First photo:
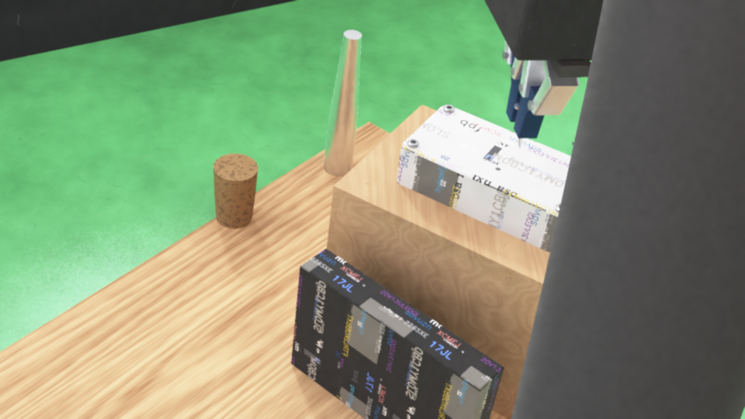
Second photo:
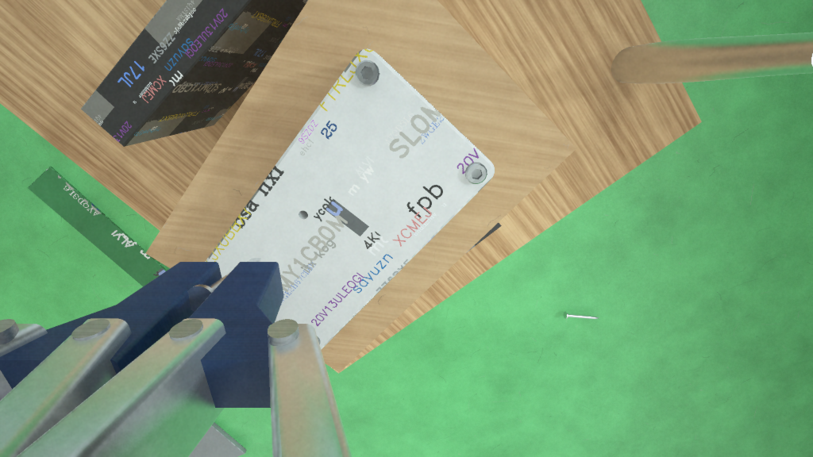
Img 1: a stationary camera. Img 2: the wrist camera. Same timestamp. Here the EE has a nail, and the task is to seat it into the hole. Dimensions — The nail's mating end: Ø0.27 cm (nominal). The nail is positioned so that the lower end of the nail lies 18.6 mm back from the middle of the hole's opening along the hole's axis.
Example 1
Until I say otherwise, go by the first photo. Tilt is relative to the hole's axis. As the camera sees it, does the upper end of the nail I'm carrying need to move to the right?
Yes

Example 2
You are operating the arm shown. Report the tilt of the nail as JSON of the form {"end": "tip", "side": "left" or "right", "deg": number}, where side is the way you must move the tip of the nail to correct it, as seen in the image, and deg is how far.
{"end": "tip", "side": "left", "deg": 10}

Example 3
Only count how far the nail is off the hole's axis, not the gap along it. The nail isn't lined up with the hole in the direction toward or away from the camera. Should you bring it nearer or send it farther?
Farther

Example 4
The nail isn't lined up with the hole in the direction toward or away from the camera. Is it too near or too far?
Too near

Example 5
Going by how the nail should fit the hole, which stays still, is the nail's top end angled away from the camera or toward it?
The top end is angled 5 degrees toward the camera.

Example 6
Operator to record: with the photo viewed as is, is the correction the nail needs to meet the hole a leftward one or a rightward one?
Leftward

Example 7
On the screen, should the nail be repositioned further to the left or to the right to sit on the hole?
It should be repositioned further to the left.
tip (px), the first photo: [519, 149]
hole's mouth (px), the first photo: [498, 169]
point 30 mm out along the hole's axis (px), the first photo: [509, 123]
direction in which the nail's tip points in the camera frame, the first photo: [0.08, 0.74, 0.67]
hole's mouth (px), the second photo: [303, 214]
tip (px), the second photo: [260, 258]
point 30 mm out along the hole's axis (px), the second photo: [269, 258]
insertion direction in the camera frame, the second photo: [0.00, -0.40, 0.92]
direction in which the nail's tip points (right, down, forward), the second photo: [0.01, -0.21, 0.98]
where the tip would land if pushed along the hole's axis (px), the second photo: [282, 231]
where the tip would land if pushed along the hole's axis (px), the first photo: [512, 177]
